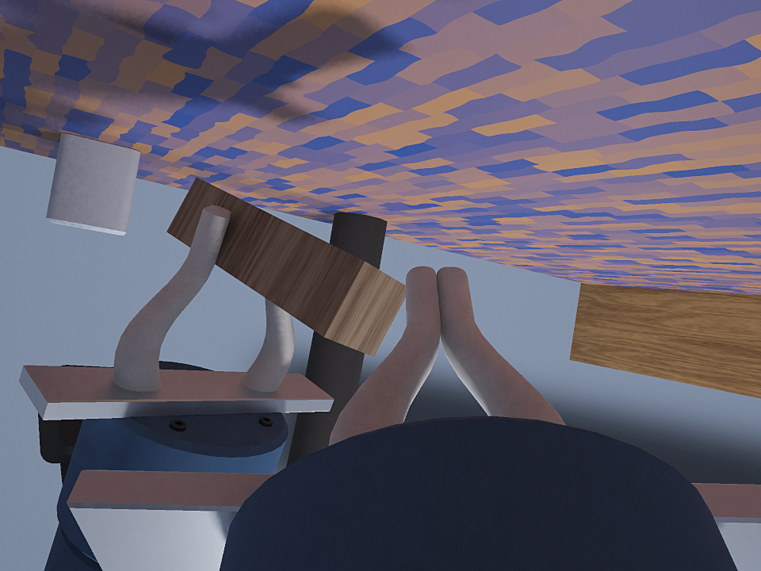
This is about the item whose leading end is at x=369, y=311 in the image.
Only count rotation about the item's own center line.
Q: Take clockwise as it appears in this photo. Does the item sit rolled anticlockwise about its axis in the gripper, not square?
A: No

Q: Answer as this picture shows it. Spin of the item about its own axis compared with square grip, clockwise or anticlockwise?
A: Clockwise
